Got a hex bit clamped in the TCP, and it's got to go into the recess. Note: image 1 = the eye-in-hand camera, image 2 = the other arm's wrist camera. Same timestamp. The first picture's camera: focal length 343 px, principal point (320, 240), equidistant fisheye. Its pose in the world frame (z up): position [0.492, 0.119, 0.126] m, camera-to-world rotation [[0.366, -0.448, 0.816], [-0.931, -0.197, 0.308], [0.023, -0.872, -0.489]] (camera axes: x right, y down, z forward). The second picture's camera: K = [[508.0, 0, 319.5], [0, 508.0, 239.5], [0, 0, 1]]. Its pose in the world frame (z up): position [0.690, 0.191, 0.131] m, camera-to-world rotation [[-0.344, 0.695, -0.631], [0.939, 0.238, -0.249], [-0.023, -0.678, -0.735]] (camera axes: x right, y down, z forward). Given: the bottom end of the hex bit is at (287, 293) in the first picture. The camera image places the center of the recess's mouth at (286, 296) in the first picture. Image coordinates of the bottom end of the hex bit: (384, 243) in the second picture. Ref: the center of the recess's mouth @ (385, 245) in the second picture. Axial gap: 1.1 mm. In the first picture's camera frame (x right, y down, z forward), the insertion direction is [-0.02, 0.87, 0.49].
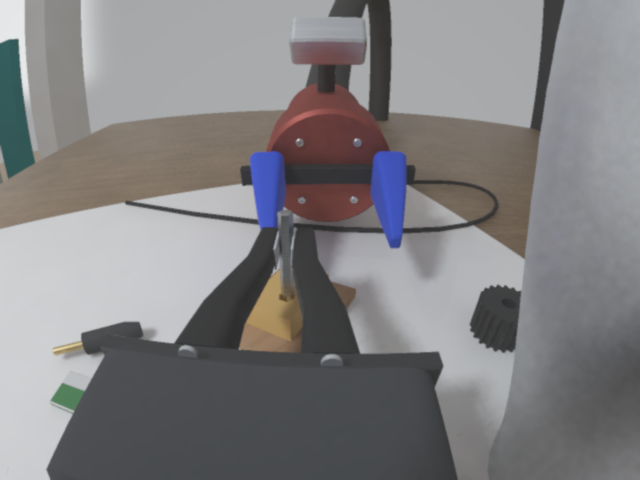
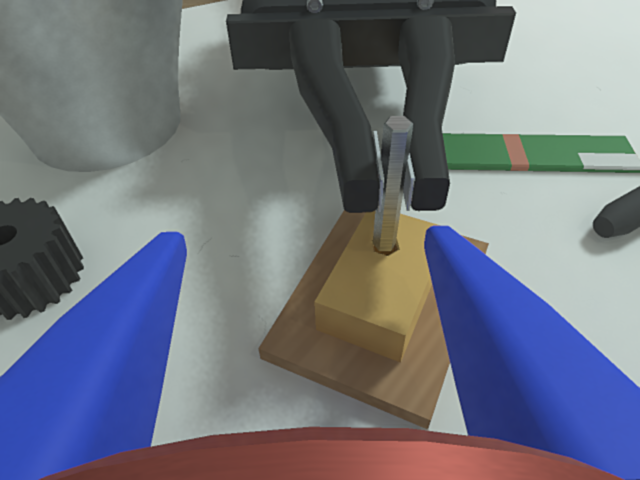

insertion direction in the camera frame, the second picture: [0.02, 0.68, 0.73]
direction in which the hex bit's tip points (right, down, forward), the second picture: [0.02, 0.65, 0.76]
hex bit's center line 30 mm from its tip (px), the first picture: (285, 233)
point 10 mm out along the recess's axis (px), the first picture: (285, 278)
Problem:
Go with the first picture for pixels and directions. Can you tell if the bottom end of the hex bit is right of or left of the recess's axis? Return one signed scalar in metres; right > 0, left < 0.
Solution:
+0.001
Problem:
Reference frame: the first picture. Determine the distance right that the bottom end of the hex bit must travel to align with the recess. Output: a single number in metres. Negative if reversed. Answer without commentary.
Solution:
-0.001
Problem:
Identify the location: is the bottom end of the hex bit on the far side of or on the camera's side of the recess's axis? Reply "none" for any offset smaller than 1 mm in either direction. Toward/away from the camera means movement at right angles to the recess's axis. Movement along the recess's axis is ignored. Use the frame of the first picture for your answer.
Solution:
none
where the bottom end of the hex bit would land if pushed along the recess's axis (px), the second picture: (383, 246)
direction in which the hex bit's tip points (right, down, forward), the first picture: [-0.02, 0.89, 0.45]
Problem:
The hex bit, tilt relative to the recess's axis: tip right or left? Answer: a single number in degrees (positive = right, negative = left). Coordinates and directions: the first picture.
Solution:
0
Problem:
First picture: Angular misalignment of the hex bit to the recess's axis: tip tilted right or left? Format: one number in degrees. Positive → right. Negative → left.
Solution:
0
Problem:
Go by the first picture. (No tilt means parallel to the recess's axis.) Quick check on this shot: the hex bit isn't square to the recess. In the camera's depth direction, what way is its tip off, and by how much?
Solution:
Toward the camera, 2°
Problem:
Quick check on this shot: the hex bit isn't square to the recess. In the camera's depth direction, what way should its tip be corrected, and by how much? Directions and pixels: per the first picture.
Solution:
Away from the camera, 2°
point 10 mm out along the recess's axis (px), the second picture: (388, 218)
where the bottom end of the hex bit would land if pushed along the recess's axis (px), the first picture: (287, 295)
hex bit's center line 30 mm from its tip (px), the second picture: (394, 156)
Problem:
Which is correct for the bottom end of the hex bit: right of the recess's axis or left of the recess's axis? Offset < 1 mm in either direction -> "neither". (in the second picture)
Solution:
neither
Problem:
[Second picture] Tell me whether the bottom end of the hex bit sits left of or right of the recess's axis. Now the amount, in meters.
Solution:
0.000 m
